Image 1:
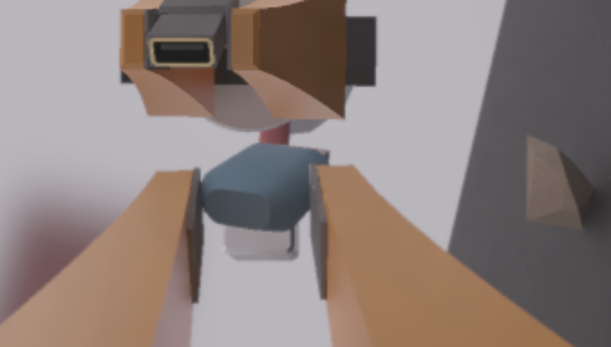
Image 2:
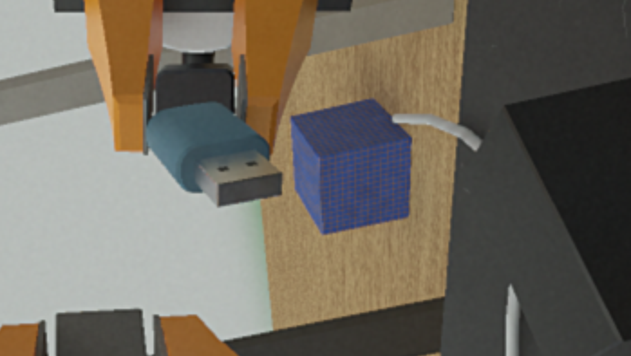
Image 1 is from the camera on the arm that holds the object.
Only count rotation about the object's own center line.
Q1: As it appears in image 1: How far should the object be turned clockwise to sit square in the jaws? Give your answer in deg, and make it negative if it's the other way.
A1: -4

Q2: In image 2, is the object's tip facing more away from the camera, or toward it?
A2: Toward

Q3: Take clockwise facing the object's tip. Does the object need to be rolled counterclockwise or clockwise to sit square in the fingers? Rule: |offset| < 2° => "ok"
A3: Clockwise
